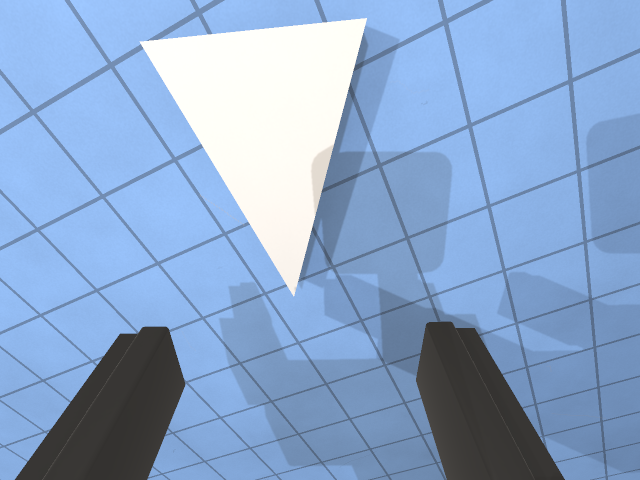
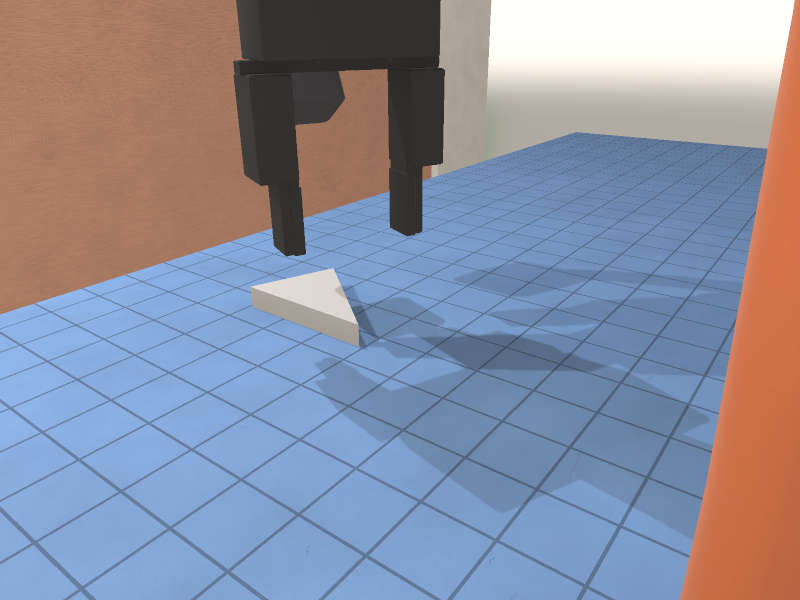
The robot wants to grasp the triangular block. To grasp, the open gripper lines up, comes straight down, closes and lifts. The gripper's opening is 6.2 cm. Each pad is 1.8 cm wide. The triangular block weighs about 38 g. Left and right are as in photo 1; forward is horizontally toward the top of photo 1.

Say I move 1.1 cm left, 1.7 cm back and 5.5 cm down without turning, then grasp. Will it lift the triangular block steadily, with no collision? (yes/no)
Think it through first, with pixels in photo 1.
Open fingertips: (209, 284) and (354, 281)
Their height above the table: 0.5 cm
Way in: clear.
The fingers overlap it by 1.0 cm from their tips.
Width at the pads: 0.5 cm
Once gripped, the pads press on it about 20° from head-on.
Weight: about 38 g
Center of mass: (272, 138), 5.6 cm horizontally from the middle of where it's gripped
The pads can hold that.
Answer: yes
